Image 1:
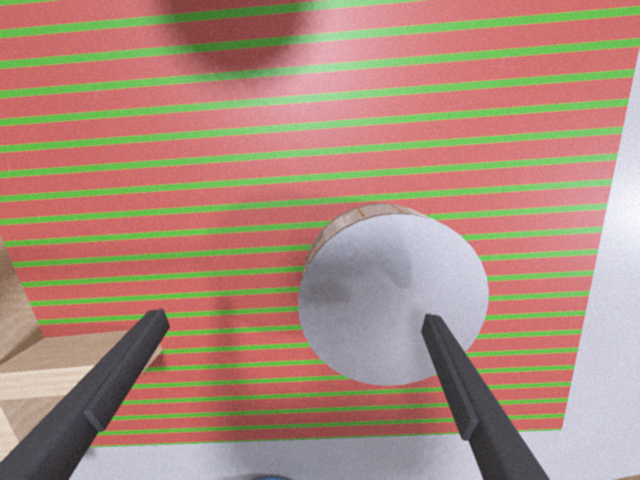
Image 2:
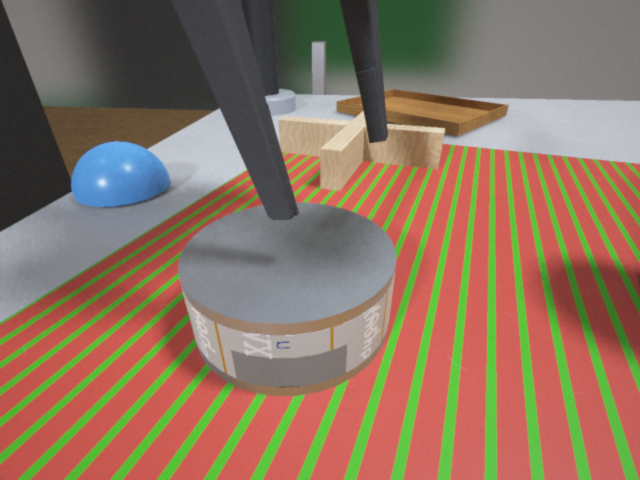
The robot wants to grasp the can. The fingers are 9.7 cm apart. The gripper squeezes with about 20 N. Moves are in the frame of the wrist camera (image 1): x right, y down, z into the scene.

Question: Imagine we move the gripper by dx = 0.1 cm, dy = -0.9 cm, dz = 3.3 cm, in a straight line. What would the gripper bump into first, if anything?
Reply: The can
